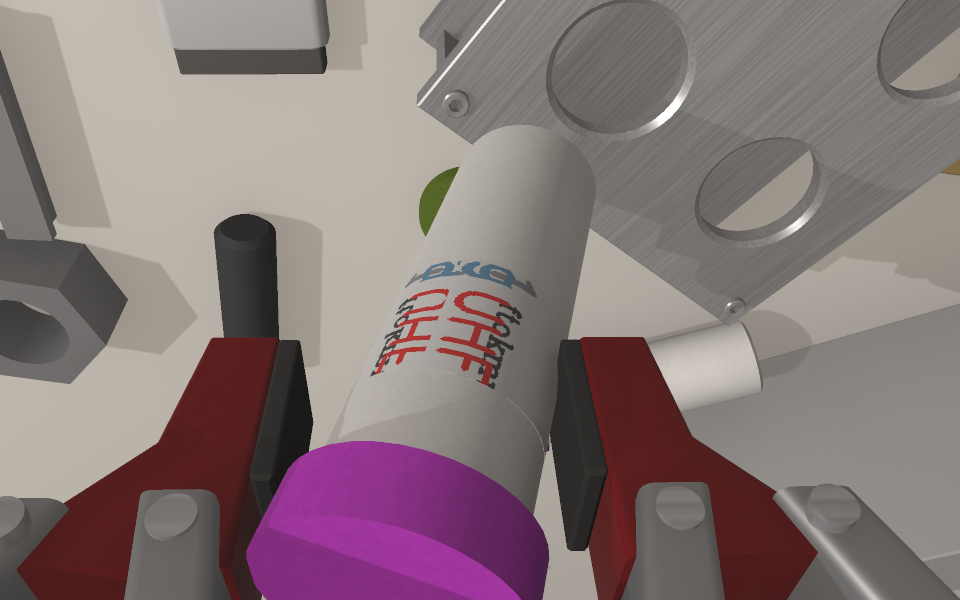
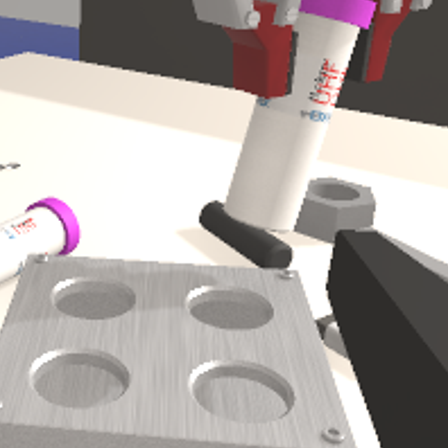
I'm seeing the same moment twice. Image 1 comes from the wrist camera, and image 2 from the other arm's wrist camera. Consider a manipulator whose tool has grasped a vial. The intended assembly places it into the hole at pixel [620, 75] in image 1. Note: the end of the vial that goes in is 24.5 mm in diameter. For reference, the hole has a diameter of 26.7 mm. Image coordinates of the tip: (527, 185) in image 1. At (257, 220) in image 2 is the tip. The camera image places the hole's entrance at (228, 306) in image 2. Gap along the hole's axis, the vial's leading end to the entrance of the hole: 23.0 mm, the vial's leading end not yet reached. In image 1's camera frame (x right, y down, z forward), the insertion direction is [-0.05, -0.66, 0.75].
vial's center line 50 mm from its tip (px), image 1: (459, 389)
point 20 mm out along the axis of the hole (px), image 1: (643, 124)
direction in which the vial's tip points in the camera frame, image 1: [0.22, -0.64, 0.74]
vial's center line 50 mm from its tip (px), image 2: (301, 80)
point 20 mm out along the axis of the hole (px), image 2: (234, 252)
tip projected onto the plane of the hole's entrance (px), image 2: (250, 279)
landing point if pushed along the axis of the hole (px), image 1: (516, 123)
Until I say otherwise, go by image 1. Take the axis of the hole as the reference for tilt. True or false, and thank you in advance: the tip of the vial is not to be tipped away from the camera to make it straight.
True
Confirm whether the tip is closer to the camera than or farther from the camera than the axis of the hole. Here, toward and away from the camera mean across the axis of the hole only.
farther
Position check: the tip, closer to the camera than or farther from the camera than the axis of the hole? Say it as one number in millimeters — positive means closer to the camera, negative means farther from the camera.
-2.5
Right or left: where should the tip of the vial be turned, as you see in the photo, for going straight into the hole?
left
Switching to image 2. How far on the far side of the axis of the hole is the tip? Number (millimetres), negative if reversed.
21.4
